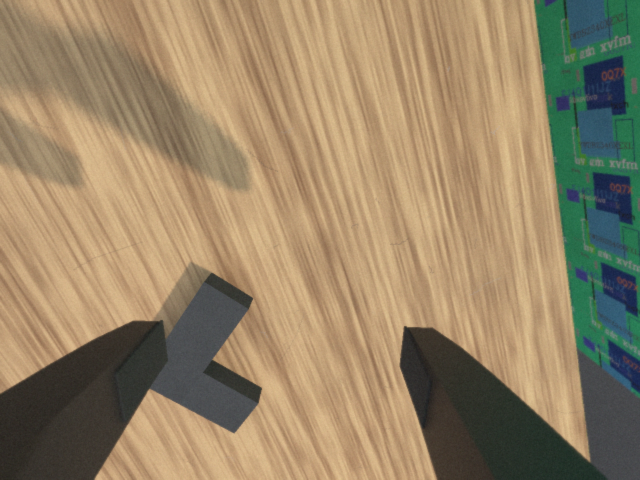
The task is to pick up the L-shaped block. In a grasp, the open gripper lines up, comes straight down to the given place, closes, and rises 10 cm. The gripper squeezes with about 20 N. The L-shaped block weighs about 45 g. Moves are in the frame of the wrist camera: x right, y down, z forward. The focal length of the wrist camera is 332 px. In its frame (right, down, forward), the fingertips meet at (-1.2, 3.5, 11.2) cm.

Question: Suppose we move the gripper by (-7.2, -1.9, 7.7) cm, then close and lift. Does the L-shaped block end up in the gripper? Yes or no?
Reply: No

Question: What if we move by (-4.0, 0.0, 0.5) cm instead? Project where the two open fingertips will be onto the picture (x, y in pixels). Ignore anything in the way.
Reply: (59, 336) and (284, 341)

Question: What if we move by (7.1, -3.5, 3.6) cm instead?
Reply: (364, 237) and (542, 241)

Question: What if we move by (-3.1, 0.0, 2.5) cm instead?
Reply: (118, 322) and (311, 326)
